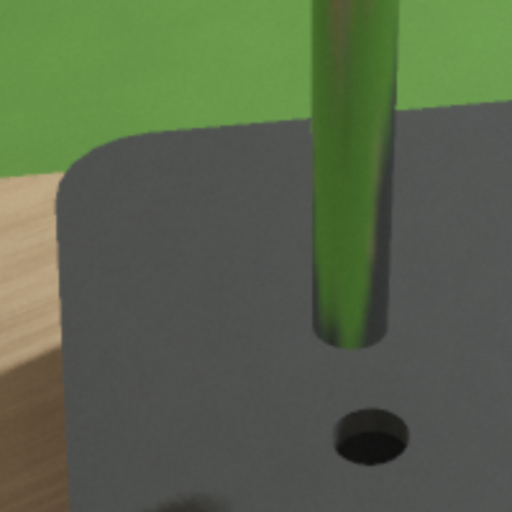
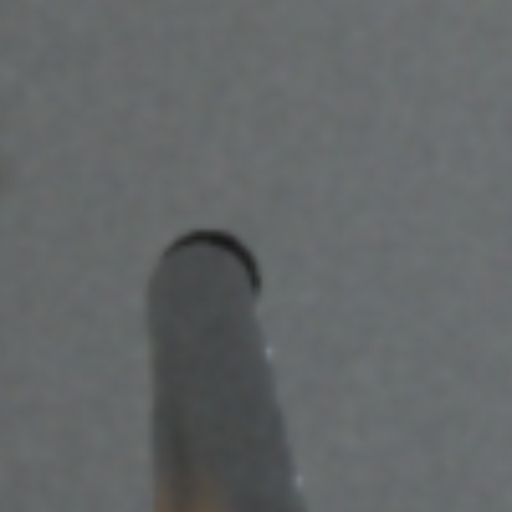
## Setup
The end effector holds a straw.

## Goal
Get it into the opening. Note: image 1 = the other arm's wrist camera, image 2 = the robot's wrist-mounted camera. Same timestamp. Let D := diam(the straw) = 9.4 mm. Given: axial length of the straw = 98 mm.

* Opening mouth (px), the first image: (370, 436)
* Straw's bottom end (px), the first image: (350, 326)
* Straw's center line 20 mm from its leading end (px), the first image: (352, 188)
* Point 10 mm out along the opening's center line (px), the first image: (366, 383)
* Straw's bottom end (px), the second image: (199, 296)
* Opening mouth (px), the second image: (206, 283)
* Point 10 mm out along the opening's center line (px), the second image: (196, 306)
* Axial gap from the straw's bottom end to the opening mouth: 17.9 mm
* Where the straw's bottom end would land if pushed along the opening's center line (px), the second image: (217, 255)
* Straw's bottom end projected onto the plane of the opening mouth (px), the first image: (358, 424)
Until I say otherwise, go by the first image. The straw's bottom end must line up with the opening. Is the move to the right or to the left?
Right
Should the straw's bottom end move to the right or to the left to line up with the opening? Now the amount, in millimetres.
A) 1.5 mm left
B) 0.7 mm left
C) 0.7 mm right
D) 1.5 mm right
D
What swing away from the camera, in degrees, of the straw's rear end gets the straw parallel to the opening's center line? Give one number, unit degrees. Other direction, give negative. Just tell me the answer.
-6
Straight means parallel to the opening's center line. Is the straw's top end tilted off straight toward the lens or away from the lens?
Away from the lens, 6 degrees.
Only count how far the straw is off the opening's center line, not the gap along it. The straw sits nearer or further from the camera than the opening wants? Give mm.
Further, 2.4 mm.
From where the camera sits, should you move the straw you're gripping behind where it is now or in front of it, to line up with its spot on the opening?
In front
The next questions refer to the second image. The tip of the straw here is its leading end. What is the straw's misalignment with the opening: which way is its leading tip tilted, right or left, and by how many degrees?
Left, 7 degrees
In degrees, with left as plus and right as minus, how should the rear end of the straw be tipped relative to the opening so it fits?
+7°
